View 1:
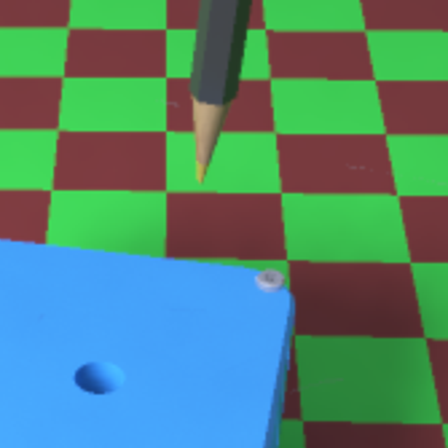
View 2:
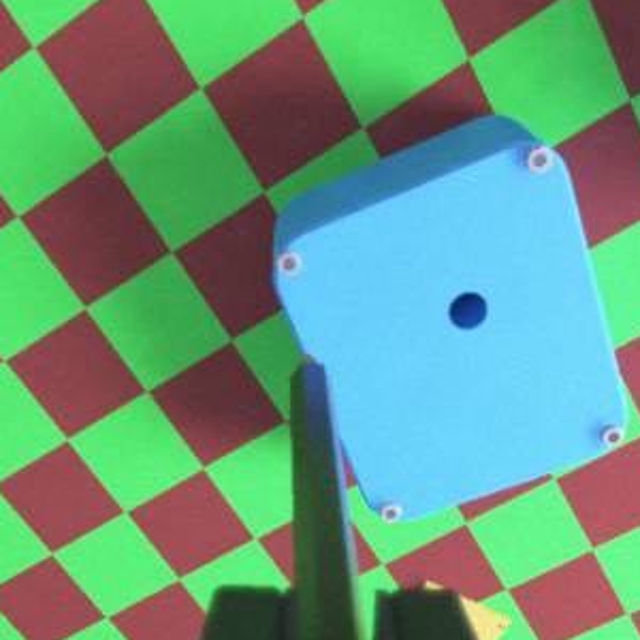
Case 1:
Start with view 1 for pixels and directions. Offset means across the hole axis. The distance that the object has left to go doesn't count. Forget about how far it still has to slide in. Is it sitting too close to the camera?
No

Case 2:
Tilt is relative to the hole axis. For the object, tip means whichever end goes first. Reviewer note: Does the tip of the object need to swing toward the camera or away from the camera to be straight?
The tip needs to swing 2.4° toward the camera.

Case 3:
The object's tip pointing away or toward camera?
away

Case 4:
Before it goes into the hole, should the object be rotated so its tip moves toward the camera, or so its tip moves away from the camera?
It should be rotated so its tip moves toward the camera.

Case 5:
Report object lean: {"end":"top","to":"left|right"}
{"end":"top","to":"right"}

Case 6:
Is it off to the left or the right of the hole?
right

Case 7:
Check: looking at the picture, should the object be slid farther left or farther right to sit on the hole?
Farther left

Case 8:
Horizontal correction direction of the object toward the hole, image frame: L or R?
L
